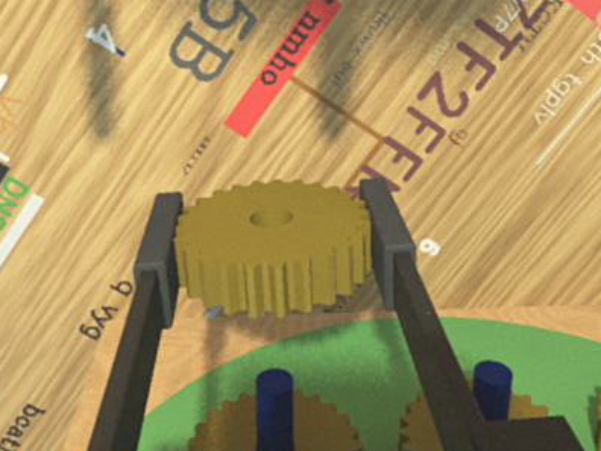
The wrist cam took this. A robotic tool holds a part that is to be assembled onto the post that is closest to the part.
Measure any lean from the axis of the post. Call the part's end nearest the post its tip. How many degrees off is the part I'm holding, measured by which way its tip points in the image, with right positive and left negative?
3°
